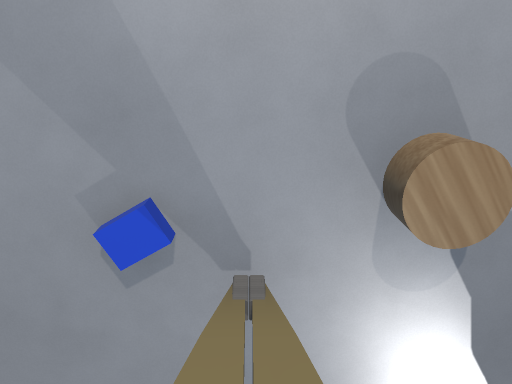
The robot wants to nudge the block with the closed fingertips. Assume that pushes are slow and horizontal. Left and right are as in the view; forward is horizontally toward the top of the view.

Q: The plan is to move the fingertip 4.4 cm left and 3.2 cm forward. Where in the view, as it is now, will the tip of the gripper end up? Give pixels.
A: (150, 222)

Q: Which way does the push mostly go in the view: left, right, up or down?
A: left

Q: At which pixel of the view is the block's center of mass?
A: (135, 234)

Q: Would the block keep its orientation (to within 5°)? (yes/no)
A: no

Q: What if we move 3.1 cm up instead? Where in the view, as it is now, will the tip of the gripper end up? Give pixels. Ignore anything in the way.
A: (248, 325)

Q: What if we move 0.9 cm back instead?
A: (248, 300)

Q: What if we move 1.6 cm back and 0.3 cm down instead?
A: (249, 309)
